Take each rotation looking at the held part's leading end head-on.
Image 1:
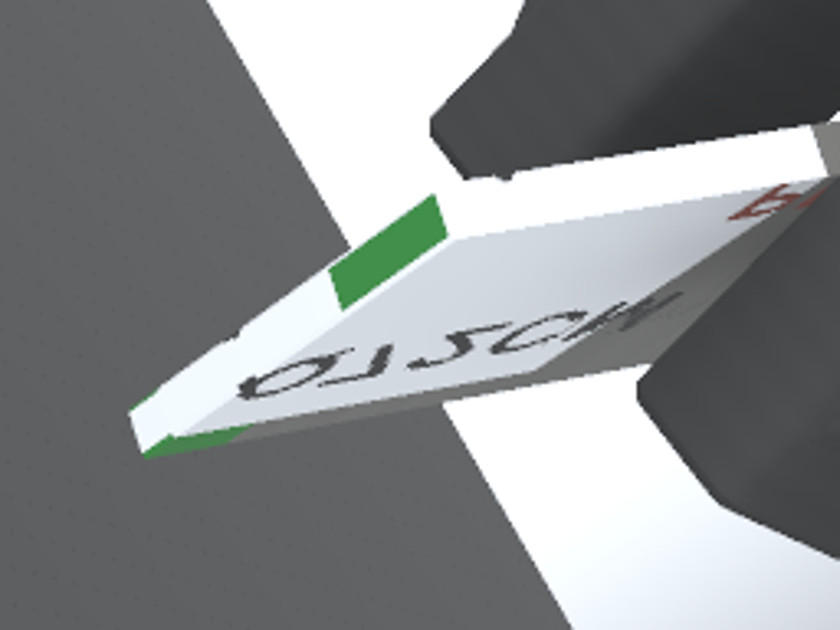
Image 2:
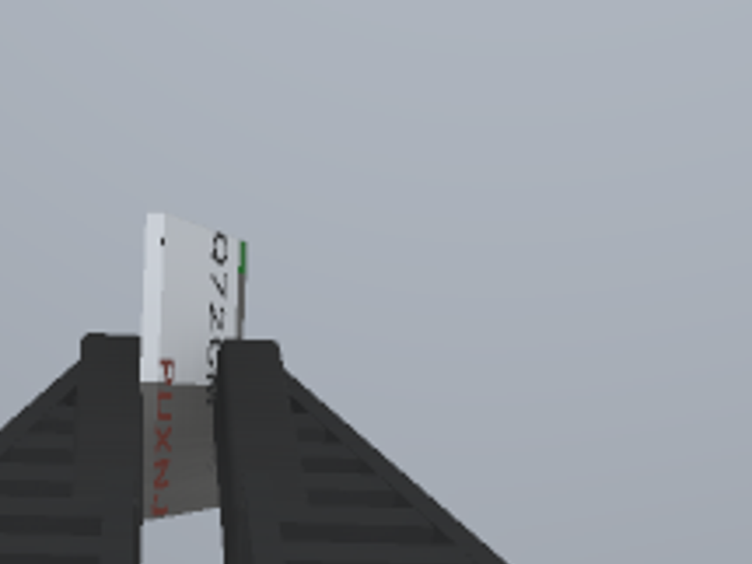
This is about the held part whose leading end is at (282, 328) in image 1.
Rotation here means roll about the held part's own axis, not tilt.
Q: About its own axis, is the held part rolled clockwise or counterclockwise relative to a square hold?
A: clockwise
